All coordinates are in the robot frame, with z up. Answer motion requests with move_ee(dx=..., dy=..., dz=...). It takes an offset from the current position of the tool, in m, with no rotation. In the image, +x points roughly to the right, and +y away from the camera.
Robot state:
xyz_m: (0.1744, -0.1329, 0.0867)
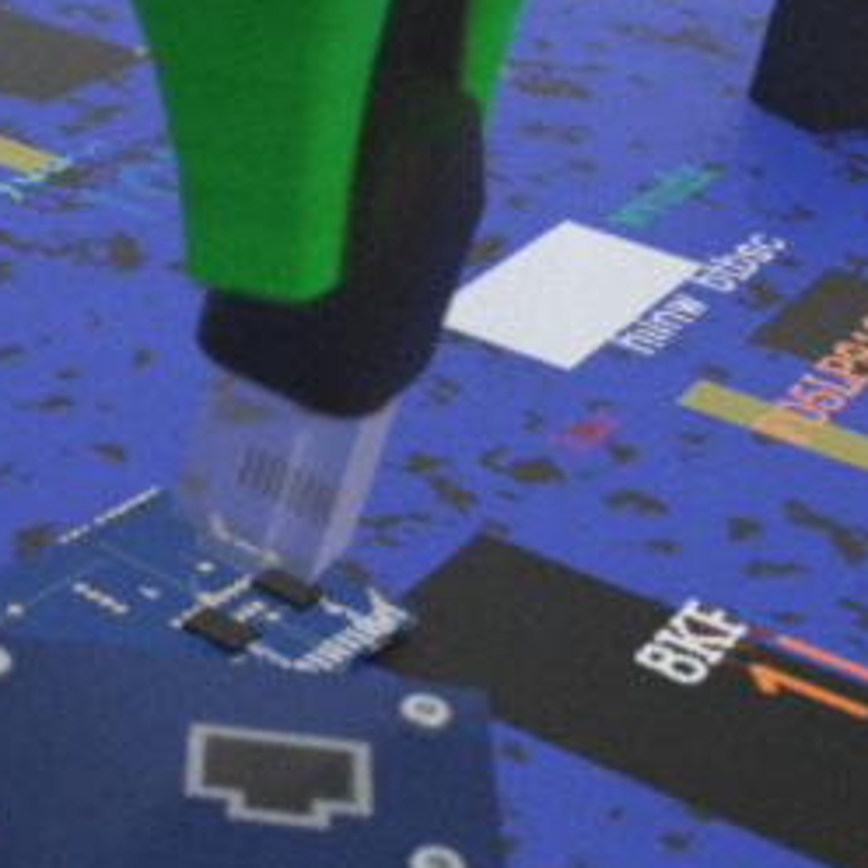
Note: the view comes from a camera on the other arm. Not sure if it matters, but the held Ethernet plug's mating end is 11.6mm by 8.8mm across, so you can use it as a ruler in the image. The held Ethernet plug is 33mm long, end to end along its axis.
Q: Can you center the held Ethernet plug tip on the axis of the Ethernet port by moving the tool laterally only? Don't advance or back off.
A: move_ee(dx=0.0045, dy=-0.0002, dz=0.0000)
